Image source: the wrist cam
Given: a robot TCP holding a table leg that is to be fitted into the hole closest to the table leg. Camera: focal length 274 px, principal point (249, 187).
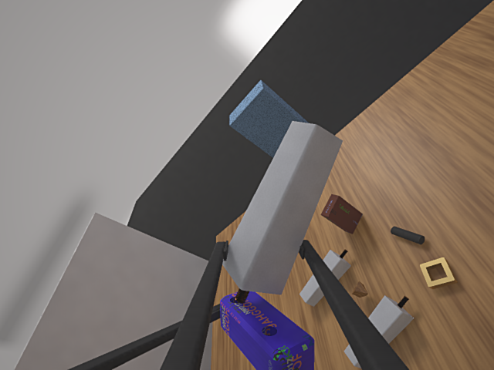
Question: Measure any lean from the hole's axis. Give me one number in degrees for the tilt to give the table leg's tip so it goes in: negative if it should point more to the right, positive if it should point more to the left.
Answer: -25°
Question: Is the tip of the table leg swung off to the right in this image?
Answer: No.
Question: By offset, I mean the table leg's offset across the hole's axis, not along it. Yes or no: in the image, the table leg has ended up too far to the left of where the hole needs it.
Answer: No
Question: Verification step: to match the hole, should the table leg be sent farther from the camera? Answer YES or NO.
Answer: YES
